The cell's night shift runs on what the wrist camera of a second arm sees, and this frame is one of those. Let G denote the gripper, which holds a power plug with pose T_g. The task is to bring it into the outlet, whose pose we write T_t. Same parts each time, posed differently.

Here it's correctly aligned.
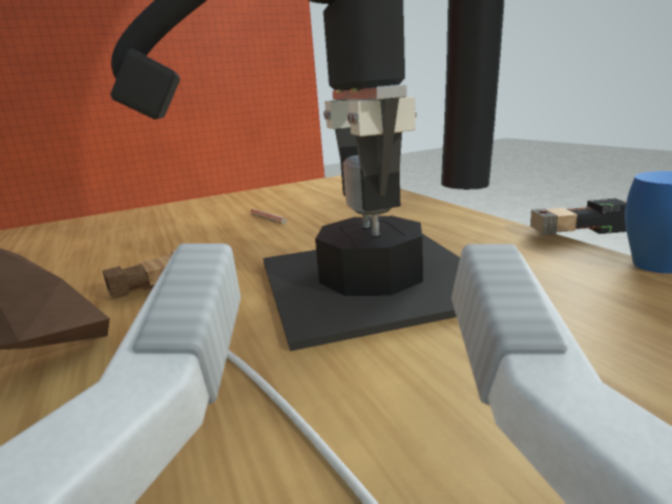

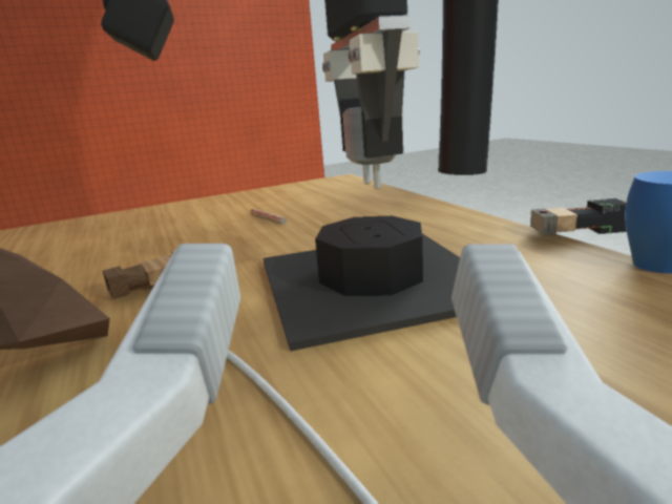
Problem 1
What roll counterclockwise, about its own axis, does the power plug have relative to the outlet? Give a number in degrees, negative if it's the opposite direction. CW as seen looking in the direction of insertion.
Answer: 1

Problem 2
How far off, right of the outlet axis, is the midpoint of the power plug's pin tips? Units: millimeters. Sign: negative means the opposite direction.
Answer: 2.3
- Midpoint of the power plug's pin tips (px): (372, 185)
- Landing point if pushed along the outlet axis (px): (374, 231)
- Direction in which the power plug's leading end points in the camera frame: [0.08, 0.95, 0.31]
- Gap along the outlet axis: 29.5 mm

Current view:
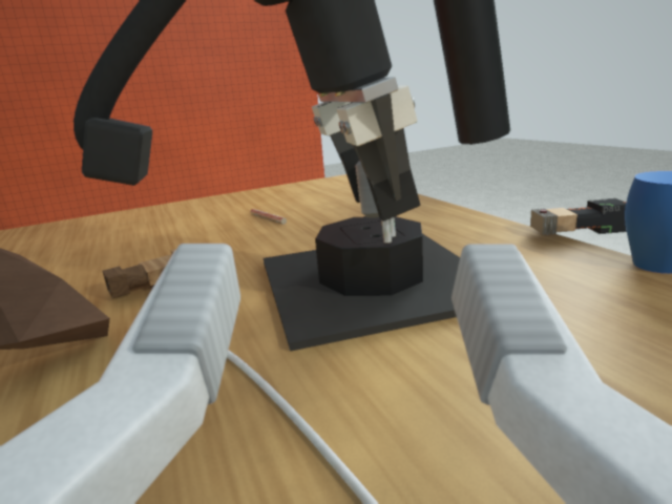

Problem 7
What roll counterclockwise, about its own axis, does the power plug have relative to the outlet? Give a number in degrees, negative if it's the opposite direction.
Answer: -28

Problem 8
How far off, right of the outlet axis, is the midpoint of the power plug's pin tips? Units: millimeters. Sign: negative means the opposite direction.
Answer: 11.4
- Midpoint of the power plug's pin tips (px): (390, 239)
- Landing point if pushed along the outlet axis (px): (390, 246)
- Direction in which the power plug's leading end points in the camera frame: [0.14, 0.98, 0.17]
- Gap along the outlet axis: 4.4 mm

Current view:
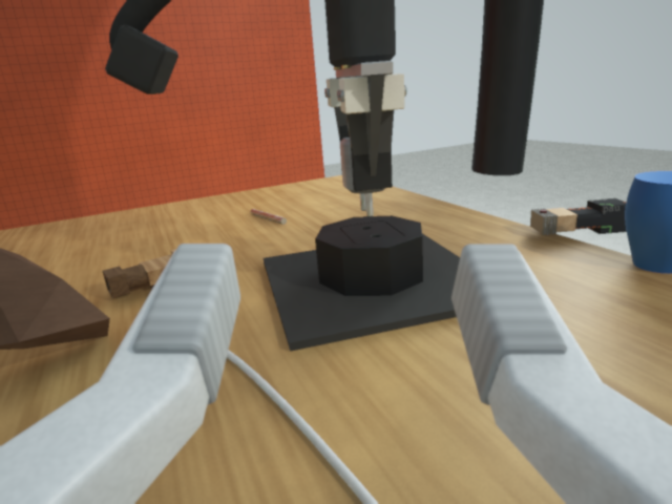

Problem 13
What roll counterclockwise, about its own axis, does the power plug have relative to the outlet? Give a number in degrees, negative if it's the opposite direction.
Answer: -7

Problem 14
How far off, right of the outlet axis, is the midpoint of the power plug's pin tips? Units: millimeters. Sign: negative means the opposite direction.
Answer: -1.9
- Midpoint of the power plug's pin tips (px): (366, 213)
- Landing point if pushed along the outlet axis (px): (368, 232)
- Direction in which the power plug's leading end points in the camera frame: [0.08, 0.95, 0.29]
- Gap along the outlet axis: 12.5 mm

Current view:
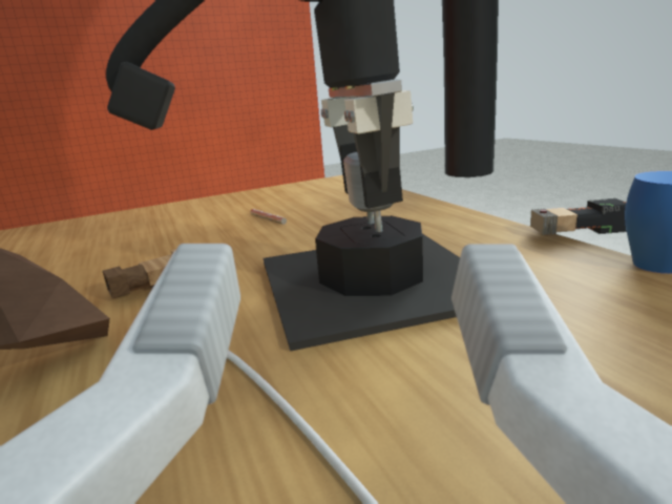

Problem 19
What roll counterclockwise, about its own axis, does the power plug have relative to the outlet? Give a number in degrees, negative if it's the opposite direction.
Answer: -3

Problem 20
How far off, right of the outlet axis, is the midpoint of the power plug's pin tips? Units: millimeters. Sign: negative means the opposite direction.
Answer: 2.7
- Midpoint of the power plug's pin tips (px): (374, 227)
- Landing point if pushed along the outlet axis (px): (375, 231)
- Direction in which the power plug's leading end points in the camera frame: [0.14, 0.93, 0.35]
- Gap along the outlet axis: 2.4 mm

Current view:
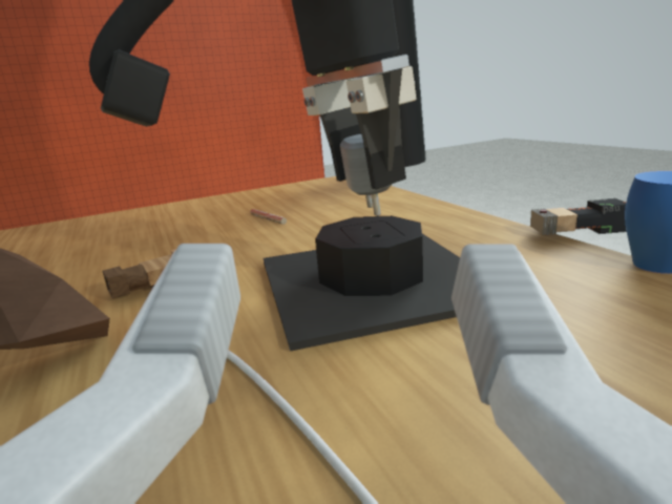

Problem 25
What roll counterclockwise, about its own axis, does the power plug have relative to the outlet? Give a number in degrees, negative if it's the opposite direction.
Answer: -5

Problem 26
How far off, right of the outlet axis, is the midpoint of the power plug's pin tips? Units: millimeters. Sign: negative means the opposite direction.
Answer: 2.6
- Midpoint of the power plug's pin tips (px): (373, 210)
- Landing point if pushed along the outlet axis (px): (374, 229)
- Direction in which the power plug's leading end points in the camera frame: [0.18, 0.91, 0.37]
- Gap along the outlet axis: 12.4 mm

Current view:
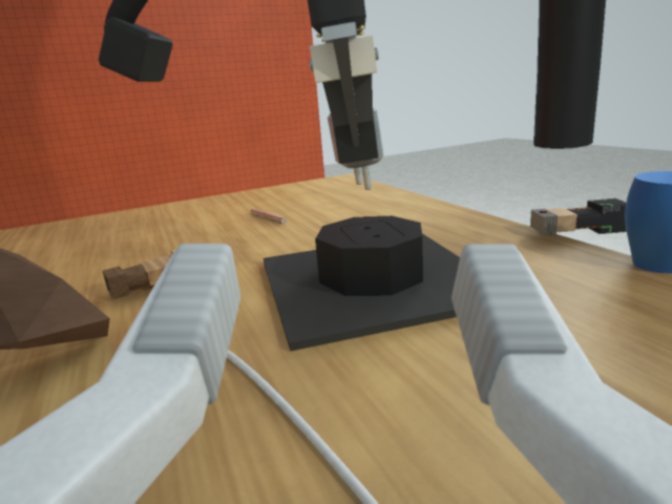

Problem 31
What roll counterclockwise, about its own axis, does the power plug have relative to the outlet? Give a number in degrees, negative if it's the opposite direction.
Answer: -1

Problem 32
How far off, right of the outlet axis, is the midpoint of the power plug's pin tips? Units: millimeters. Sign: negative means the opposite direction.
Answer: -2.8
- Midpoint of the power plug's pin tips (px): (363, 186)
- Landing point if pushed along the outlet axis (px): (366, 232)
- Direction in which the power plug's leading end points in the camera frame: [0.19, 0.92, 0.35]
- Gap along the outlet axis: 29.6 mm

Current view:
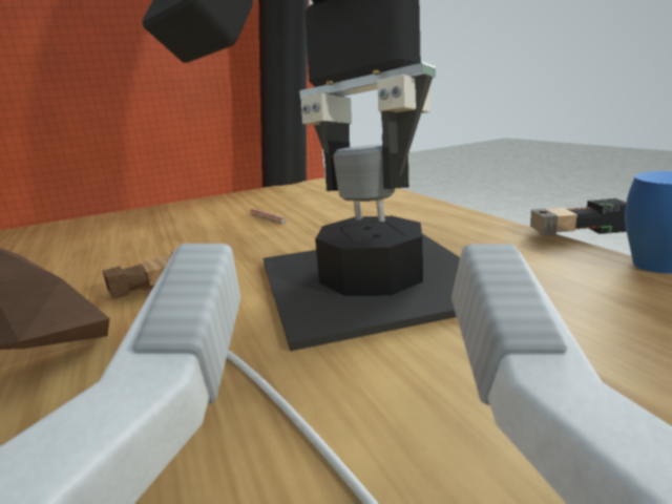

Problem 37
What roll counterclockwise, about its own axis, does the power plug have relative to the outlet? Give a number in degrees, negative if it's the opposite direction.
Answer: 32

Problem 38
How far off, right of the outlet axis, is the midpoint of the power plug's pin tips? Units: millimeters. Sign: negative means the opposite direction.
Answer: -0.2
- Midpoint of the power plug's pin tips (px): (370, 220)
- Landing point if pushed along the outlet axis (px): (370, 230)
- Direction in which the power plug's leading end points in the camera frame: [0.14, 0.95, 0.28]
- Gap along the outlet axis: 6.4 mm
